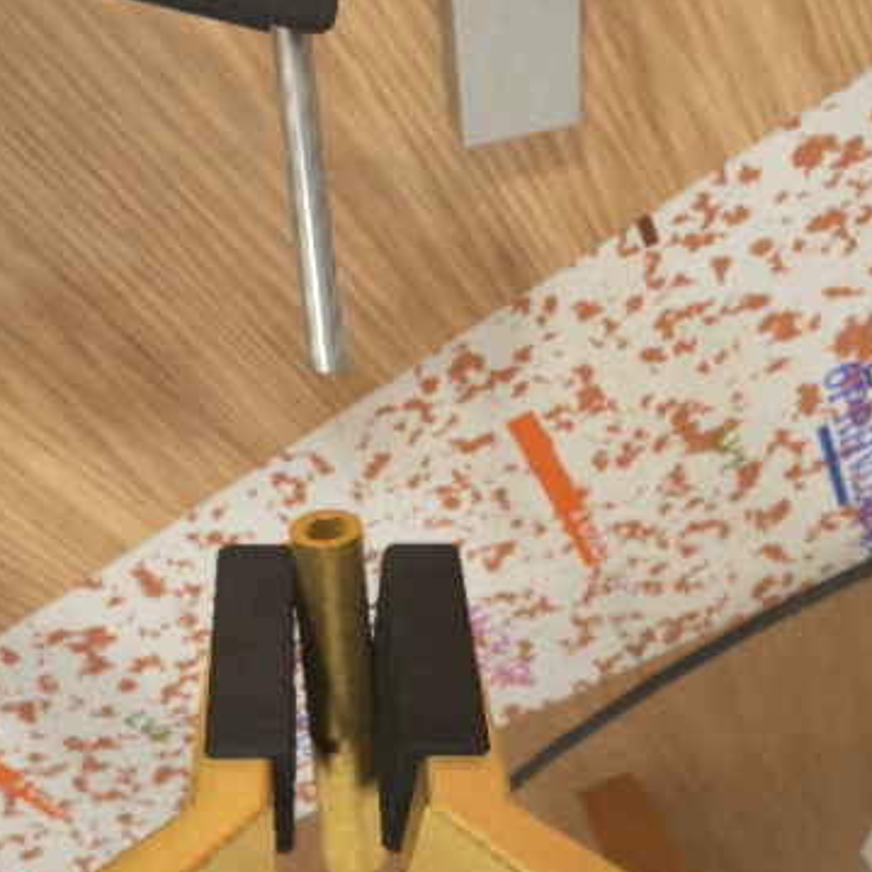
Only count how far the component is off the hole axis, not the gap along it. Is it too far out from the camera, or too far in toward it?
Too far in toward the camera, 1.6 mm.
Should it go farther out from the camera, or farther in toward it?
Farther out from the camera, 1.6 mm.
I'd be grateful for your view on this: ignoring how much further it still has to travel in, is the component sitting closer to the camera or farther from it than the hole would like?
closer
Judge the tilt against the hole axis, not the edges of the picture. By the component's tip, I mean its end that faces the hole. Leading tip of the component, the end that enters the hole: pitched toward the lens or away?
Toward the lens
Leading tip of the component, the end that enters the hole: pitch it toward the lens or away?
Away
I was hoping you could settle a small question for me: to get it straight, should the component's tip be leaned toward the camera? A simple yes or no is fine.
No
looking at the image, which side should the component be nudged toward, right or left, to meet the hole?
left
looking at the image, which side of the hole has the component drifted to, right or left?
right
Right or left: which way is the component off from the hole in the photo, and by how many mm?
Right, 1.7 mm
